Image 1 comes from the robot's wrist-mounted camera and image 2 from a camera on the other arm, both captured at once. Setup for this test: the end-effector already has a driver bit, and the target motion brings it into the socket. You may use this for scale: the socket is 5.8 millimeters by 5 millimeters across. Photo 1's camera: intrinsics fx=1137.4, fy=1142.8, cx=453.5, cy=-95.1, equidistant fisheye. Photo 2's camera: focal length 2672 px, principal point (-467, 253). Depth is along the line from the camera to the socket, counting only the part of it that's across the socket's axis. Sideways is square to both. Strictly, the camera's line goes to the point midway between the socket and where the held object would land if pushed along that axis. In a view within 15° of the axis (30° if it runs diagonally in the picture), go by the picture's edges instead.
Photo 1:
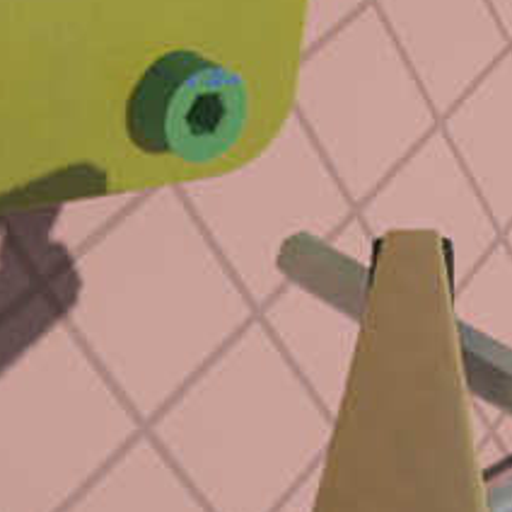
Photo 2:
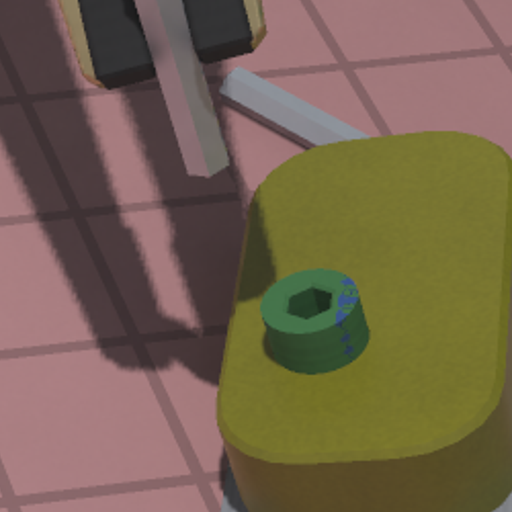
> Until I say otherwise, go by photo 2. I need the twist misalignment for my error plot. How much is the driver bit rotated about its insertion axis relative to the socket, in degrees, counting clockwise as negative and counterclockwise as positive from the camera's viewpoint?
13°
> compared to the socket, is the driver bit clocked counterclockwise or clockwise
counterclockwise
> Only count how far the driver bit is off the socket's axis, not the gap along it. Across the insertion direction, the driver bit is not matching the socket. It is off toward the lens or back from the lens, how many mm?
Back from the lens, 4.8 mm.
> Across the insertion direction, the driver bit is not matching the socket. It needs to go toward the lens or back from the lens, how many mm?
Toward the lens, 4.8 mm.
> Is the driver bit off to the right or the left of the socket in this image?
The left
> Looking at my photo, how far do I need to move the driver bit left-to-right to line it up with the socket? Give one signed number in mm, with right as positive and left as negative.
+6.6 mm
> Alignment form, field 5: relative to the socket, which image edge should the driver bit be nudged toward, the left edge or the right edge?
Right edge
